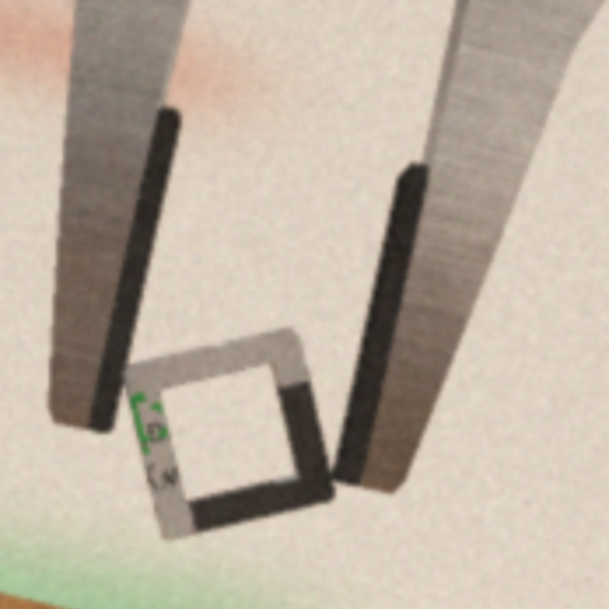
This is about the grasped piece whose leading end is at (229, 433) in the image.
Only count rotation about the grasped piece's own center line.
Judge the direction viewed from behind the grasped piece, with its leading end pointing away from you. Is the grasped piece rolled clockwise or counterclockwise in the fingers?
clockwise
